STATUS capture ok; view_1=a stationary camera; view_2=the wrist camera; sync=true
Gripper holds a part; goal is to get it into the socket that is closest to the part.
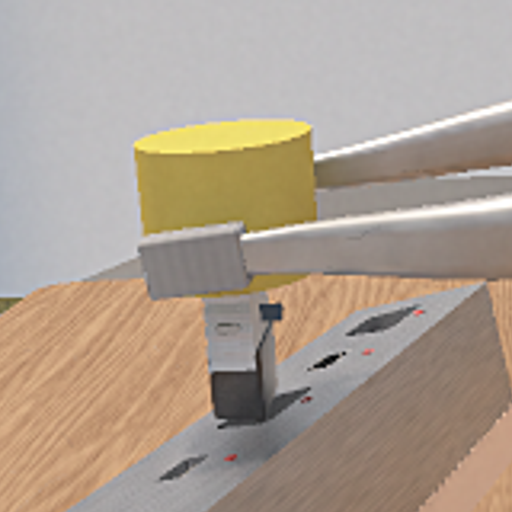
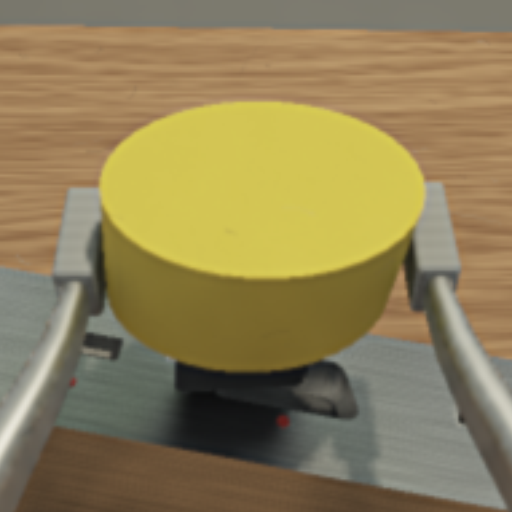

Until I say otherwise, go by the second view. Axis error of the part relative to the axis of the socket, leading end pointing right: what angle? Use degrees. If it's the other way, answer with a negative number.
0
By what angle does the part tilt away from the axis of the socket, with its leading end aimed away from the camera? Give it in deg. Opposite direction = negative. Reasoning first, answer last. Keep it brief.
Leading end at (237, 364)
30 mm back along its center line: (253, 258)
If it were straight, that would be at (261, 226)
The difference has a component of 28.8 px closer to the camera
At about 4.49 px/mm, that's 28.8 / 4.49 = 6.4 mm
Its tail end leans asin(6.4 / 30) = 12° that way, so its leading end points farther from the camera
=> +12
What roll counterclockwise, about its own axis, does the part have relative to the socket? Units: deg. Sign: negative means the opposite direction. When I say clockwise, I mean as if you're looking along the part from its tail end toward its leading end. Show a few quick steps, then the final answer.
Across its leading end, its midline runs from (177, 367) to (296, 361)
Matched to the socket, that would run from (178, 353) to (296, 374)
So it's rolled about 15° counterclockwise
=> +15
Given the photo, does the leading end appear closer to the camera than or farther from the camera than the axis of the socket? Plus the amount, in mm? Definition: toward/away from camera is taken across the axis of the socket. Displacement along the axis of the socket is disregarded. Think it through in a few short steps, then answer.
The second view: leading end at (237, 364), socket at (288, 380)
The first view: leading end at (245, 405), socket at (262, 409)
Let g be the gap along the axis, d the offset away from the second view's camera, and s the offset to the right in the second view
s ≈ -8.9 mm
In the second view it looks 0.6 mm out along the axis: 0.67 g + 0.74 d + 0.03 s = 0.6
In the first view it looks 1.5 mm out along the axis: 0.98 g + 0.08 d + 0.16 s = 1.5
Solving: g = 3.1 mm, d = -1.7 mm
=> closer, 1.7 mm
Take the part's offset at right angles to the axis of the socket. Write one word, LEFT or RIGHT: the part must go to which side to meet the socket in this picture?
RIGHT
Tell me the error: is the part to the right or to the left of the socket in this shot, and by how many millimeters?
To the left, 8.9 millimeters
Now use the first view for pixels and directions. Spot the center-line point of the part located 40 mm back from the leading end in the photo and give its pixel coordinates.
(226, 173)
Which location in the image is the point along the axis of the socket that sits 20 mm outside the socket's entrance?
(232, 303)
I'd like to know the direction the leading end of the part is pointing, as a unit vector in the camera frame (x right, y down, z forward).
[0.08, 0.91, 0.41]
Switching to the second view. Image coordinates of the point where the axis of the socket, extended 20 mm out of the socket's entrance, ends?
(307, 296)
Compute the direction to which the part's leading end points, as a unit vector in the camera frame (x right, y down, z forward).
[-0.08, 0.60, 0.79]
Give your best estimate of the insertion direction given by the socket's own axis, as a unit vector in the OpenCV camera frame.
[-0.12, 0.76, 0.64]
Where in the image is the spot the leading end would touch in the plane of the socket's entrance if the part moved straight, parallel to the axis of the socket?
(235, 376)
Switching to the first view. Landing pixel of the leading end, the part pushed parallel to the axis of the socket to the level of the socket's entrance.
(250, 421)
